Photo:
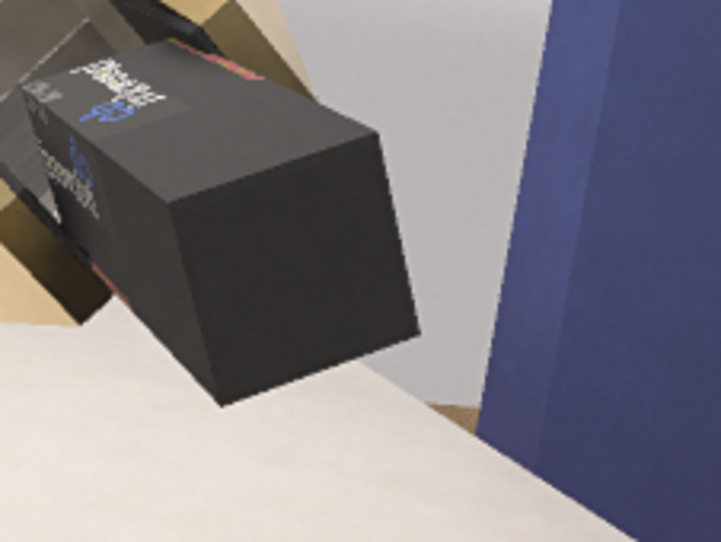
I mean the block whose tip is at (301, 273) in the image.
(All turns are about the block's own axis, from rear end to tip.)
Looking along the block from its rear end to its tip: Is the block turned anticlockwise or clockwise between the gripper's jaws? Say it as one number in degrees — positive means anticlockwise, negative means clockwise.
25
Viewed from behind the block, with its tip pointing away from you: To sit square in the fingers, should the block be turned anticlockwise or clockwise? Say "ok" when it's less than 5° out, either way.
Clockwise
